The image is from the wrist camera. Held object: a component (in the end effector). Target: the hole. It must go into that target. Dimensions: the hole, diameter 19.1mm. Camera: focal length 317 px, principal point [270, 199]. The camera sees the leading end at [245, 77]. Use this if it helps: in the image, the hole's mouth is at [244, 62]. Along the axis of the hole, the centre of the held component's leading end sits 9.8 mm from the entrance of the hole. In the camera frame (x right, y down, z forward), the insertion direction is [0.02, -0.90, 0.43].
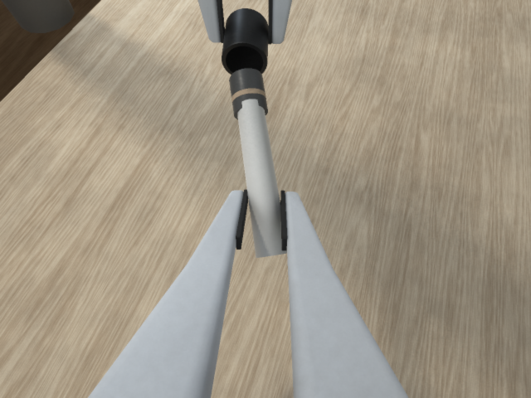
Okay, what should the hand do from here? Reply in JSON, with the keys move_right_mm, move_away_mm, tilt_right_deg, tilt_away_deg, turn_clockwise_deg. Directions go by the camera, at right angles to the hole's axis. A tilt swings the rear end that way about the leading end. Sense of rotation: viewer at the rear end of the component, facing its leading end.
{"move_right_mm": -1.2, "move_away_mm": -0.5, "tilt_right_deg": -12, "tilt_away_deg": -15, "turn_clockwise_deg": 0}
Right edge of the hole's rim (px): [263, 64]
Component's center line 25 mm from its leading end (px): [252, 124]
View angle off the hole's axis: 42°
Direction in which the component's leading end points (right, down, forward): [-0.15, -0.98, 0.16]
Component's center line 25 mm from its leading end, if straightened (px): [242, 117]
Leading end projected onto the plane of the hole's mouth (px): [246, 63]
